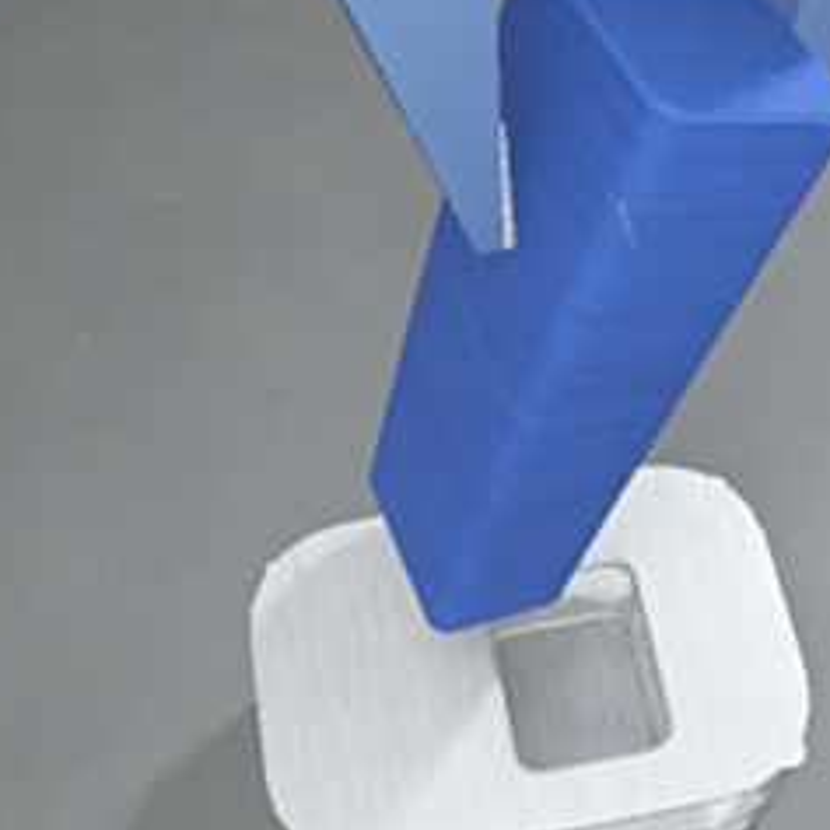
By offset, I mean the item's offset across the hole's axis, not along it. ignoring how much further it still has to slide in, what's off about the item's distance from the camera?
it's too far

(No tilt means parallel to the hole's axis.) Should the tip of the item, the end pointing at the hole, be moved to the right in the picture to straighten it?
Yes

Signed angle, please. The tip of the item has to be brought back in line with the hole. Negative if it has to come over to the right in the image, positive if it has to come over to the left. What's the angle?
-18°

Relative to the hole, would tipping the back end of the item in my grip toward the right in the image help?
No

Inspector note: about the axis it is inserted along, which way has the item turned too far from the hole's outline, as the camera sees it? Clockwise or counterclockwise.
counterclockwise

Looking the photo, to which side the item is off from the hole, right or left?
Left

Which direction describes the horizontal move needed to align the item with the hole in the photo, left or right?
Right

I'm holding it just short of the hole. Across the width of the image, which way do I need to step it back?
To the right.
